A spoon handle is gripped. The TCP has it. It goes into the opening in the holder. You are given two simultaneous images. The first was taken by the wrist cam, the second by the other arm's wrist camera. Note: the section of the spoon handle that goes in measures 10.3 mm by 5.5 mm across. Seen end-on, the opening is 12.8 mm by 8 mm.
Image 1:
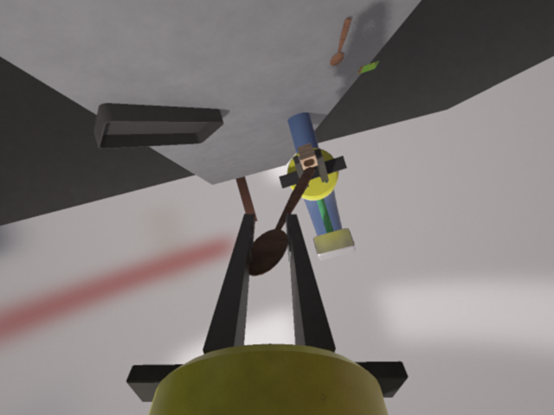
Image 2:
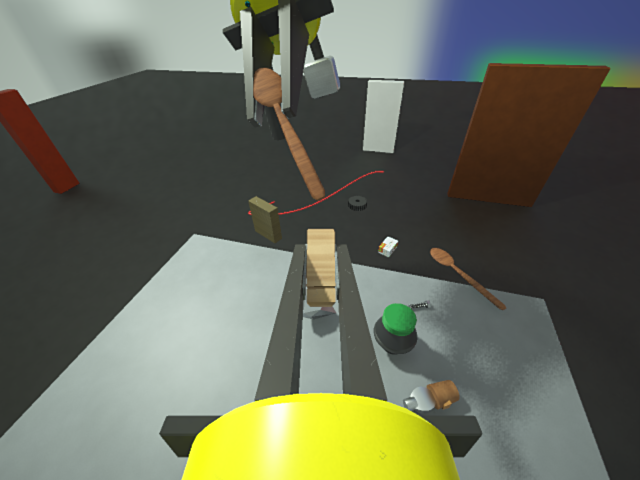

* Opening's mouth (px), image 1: [309, 162]
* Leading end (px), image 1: [311, 168]
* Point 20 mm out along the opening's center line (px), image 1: [311, 169]
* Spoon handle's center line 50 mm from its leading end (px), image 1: [295, 197]
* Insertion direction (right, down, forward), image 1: [0.00, -0.52, 0.85]
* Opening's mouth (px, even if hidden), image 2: [320, 232]
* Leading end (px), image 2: [320, 198]
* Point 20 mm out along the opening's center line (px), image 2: [320, 205]
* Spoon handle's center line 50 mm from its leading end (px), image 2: [294, 144]
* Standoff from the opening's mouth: 27.7 mm
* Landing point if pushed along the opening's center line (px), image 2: [320, 235]
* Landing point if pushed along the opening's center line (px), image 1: [308, 158]

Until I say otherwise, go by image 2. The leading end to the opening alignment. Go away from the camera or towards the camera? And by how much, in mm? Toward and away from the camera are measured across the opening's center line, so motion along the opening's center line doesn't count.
Towards, 5.1 mm

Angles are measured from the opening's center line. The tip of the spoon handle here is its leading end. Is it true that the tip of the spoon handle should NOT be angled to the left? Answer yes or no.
no

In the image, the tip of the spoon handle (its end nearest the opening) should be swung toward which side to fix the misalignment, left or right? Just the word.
left

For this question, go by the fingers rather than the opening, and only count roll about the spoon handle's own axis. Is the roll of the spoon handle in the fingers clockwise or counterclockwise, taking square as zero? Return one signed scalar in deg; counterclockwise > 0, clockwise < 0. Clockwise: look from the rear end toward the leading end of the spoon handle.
18

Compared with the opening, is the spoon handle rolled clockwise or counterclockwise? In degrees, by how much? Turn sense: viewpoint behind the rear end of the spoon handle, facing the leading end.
Clockwise, 5 degrees

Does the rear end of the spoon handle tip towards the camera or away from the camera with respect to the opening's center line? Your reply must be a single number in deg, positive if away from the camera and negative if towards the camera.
-1
